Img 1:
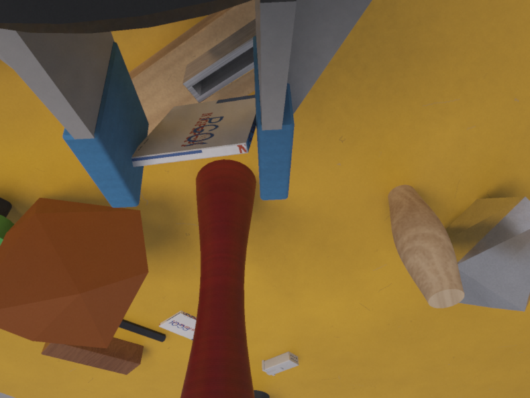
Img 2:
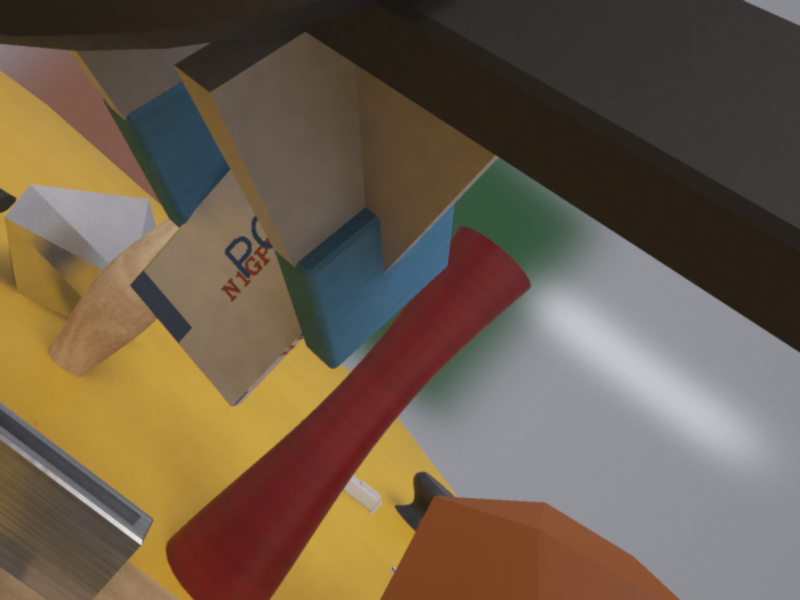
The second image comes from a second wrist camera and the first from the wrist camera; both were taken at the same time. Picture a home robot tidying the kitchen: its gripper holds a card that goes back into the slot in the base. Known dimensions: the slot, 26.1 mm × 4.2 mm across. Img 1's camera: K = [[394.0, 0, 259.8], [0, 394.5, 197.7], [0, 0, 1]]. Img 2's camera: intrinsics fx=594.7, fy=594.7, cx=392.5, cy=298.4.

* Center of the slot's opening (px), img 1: (228, 70)
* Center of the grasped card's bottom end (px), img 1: (218, 103)
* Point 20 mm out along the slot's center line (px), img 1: (227, 103)
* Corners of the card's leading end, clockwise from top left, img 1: (174, 106), (262, 93), (263, 101), (176, 113)
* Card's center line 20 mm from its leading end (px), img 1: (200, 132)
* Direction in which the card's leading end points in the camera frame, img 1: [0.10, -0.52, 0.85]
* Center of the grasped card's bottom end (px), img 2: (183, 344)
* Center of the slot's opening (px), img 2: (66, 467)
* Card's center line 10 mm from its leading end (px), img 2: (227, 295)
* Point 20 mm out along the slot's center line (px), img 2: (162, 364)
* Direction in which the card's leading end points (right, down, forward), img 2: [-0.69, 0.71, 0.16]
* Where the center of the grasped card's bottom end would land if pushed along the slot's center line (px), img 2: (60, 476)
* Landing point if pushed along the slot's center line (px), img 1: (221, 62)

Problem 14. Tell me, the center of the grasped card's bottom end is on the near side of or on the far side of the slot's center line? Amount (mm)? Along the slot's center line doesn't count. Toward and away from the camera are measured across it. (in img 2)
3.3 mm to the near side

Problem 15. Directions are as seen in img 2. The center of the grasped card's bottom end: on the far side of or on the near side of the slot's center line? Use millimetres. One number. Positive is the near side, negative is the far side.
3.3

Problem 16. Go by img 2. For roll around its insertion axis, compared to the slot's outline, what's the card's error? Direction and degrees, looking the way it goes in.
Clockwise 22.0°

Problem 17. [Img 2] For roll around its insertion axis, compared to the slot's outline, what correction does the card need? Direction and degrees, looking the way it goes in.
Counterclockwise 22.0°

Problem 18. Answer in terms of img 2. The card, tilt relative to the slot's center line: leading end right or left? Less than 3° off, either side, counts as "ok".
ok

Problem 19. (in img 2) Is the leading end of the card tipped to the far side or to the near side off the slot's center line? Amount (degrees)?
14.7° to the far side

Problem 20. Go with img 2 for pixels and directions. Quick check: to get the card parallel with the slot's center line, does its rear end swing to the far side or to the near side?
Far side

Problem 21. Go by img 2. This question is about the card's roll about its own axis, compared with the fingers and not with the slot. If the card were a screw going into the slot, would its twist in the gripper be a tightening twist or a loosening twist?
It would be a loosening twist of 8.0 degrees.

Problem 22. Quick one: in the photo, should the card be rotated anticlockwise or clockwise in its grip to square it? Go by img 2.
It should be rotated clockwise in its grip.
